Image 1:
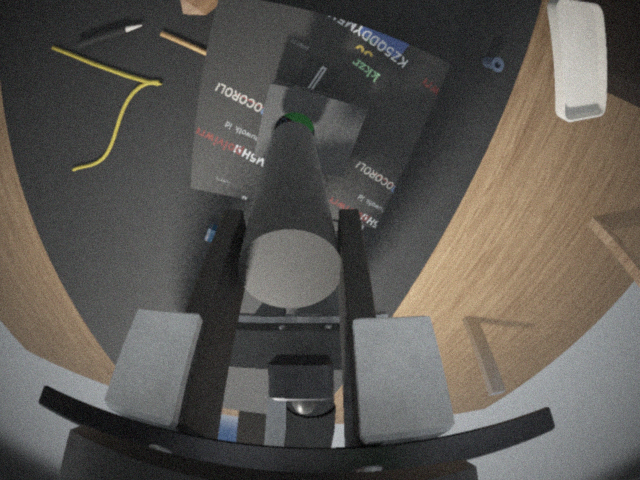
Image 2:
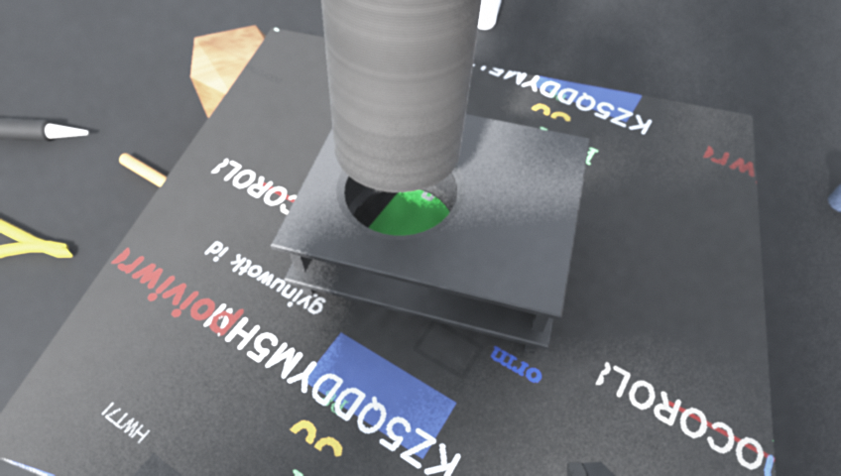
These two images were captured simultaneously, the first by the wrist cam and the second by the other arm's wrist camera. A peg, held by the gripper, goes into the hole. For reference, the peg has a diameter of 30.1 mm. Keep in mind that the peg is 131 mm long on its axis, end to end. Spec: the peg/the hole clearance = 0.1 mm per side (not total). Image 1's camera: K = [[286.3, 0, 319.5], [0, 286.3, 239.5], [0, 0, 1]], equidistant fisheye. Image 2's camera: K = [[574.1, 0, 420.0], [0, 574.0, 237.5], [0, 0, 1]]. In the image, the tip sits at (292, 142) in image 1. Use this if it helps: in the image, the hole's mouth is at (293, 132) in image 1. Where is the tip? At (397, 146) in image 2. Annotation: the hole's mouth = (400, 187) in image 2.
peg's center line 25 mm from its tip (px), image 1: (291, 153)
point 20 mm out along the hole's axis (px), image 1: (292, 141)
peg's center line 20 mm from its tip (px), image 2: (399, 76)
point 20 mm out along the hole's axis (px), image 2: (398, 132)
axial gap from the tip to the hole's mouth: 17.6 mm
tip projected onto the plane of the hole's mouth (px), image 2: (399, 192)
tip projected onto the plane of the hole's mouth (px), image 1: (293, 134)
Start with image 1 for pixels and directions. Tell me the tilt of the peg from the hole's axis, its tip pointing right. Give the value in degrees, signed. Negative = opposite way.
-2
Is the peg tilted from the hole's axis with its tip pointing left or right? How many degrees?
2° left
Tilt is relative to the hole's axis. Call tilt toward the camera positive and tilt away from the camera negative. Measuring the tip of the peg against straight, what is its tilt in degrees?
-4°
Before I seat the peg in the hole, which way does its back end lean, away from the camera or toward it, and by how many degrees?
Toward the camera, by 4 degrees.
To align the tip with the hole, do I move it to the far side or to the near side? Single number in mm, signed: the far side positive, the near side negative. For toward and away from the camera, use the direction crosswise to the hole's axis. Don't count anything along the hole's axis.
-2.1
